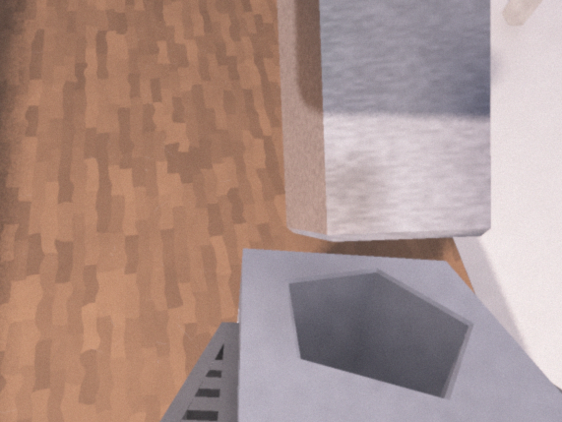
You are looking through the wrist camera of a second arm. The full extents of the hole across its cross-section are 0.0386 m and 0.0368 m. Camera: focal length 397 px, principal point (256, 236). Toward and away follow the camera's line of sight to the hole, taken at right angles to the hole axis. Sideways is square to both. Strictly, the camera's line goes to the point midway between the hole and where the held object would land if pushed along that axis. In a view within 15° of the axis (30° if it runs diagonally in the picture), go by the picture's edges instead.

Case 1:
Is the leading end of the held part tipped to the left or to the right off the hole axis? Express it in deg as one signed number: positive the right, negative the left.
+15
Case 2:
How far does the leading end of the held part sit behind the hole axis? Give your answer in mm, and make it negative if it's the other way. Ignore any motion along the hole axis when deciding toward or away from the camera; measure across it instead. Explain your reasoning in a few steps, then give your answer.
Leading end at (385, 231), hole at (373, 317)
Gap along the axis ≈ 18.6 mm
Pushed straight in, it lands at (365, 310)
Its miss has a component of 4.4 px away from the viewer
Scale that way ≈ 2.76 px/mm
Offset = 4.4 / 2.76 = 1.6 mm
=> +1.6
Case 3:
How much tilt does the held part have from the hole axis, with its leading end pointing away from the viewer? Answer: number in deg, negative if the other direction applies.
-18
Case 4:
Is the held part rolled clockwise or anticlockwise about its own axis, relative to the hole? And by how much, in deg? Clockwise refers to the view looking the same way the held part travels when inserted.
anticlockwise, 10°
